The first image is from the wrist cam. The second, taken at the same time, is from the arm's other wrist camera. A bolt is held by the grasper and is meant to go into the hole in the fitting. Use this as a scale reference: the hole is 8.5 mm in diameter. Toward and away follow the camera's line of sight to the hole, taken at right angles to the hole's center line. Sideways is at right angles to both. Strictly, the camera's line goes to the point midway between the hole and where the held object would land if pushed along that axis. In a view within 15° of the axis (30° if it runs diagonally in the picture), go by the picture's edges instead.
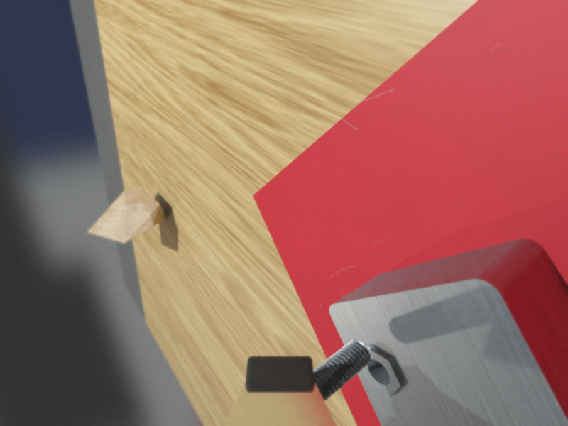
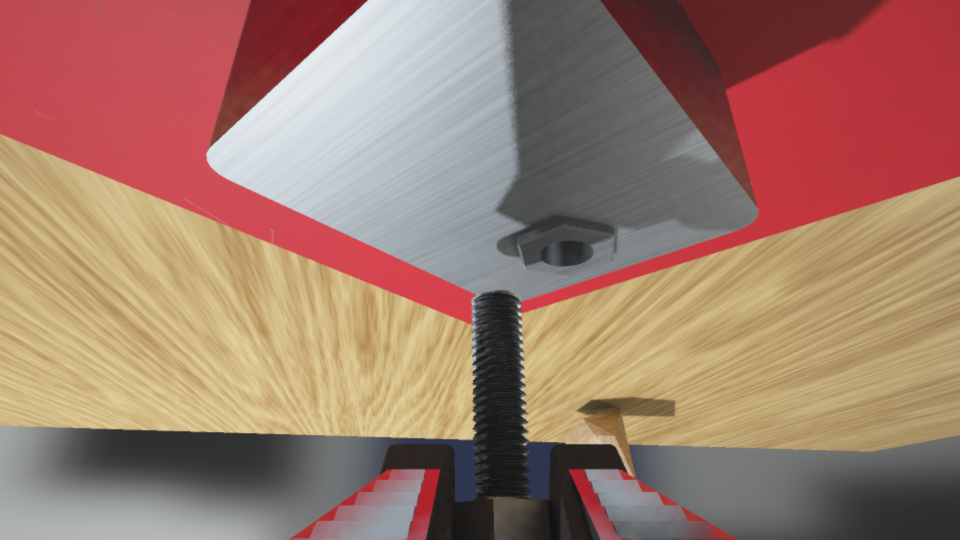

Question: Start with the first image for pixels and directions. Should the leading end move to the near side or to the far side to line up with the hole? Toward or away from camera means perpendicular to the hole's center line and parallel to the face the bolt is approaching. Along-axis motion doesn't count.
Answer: far side

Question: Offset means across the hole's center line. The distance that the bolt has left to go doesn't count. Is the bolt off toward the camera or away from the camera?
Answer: toward the camera
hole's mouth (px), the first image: [378, 372]
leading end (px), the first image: [361, 350]
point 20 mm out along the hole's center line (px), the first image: [334, 410]
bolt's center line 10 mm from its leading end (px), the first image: [338, 369]
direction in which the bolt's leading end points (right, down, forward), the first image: [0.77, -0.29, 0.56]
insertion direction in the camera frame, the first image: [0.77, -0.28, 0.57]
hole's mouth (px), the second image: [566, 254]
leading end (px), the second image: [496, 298]
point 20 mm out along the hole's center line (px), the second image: [576, 380]
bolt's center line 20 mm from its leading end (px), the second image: [500, 429]
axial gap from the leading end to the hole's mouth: 6.2 mm
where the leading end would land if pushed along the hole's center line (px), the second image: [495, 263]
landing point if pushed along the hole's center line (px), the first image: [374, 340]
